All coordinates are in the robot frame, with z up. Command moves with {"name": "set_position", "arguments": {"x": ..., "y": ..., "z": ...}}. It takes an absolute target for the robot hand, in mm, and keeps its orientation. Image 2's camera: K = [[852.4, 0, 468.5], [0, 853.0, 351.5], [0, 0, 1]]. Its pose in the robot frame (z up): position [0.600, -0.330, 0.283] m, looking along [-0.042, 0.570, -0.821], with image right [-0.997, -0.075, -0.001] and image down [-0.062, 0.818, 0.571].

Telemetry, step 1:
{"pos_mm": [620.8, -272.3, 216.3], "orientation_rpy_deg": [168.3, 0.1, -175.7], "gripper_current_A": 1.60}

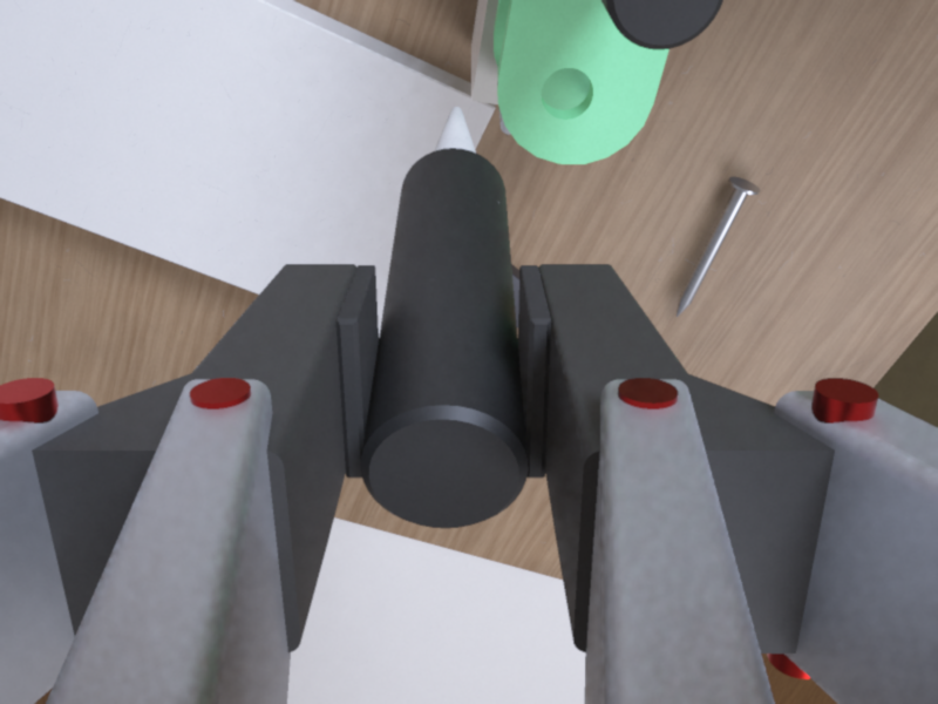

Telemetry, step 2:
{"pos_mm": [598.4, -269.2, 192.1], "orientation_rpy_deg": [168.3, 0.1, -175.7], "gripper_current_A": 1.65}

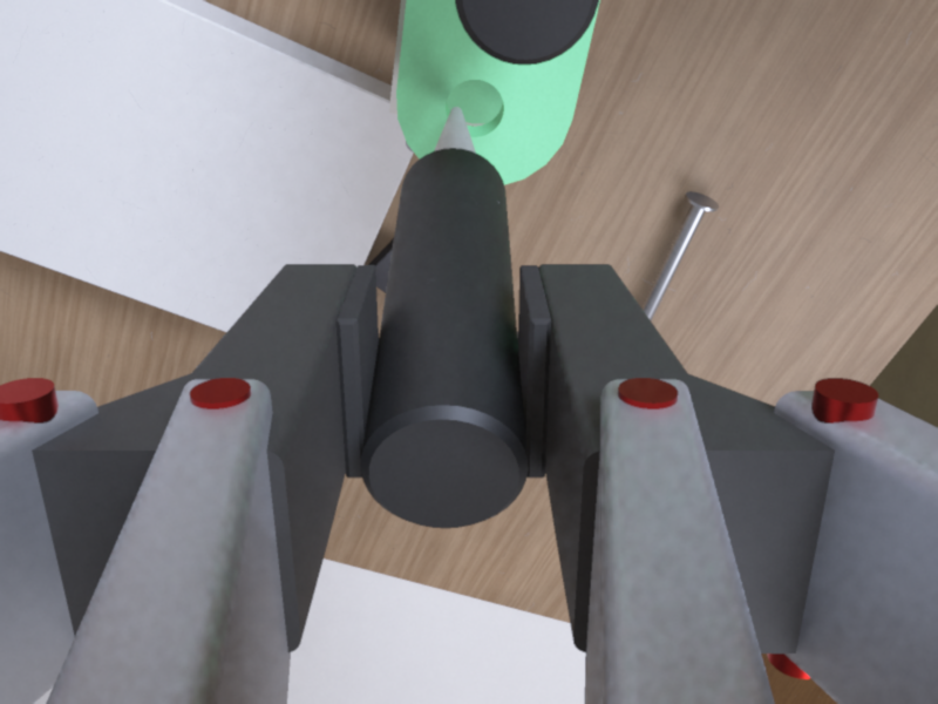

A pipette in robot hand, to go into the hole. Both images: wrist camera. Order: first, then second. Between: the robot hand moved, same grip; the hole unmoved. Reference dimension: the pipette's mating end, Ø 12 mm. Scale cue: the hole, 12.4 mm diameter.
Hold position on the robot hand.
{"name": "set_position", "arguments": {"x": 598.4, "y": -269.2, "z": 192.1}}
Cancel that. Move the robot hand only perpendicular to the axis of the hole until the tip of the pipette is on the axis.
{"name": "set_position", "arguments": {"x": 594.5, "y": -269.1, "z": 192.1}}
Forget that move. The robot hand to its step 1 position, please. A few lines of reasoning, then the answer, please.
Now at [598.4, -269.2, 192.1]
Move by [22.4, -3.1, 24.2]
x: 598.4 + 22.4 = 620.8
y: -269.2 - 3.1 = -272.3
z: 192.1 + 24.2 = 216.3
Final answer: {"name": "set_position", "arguments": {"x": 620.8, "y": -272.3, "z": 216.3}}
